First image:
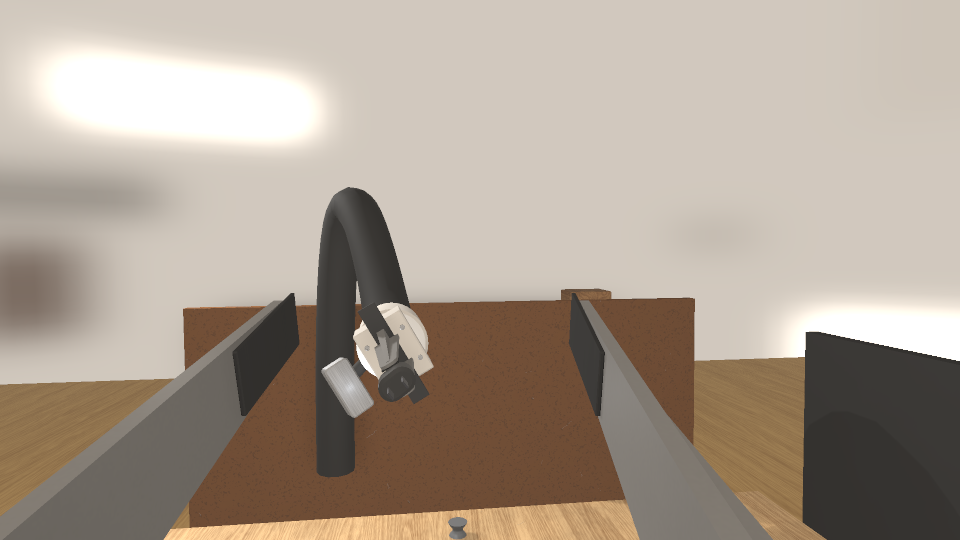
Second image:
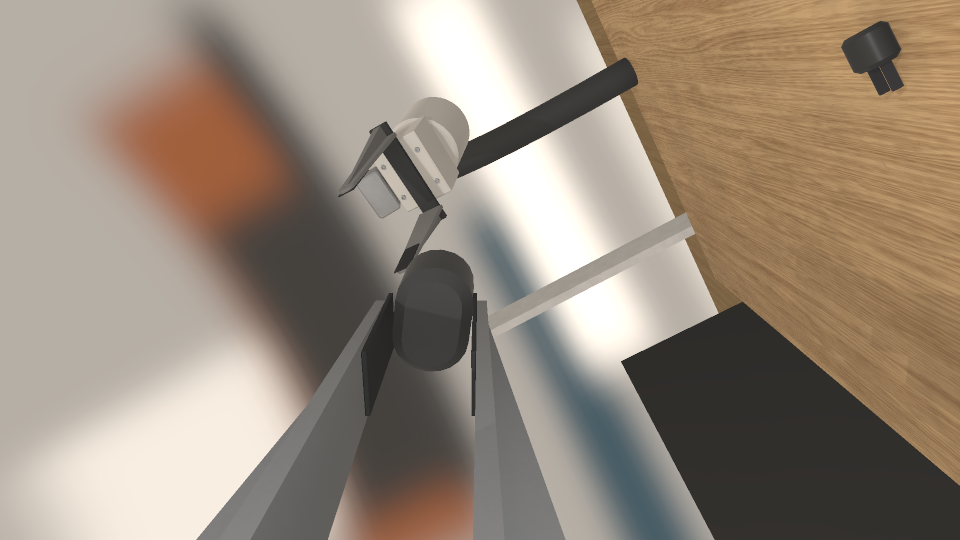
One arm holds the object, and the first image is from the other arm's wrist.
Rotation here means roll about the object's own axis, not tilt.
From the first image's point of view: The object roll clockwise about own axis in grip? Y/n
No
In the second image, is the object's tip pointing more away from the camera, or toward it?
Away
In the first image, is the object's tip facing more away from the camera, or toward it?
Toward
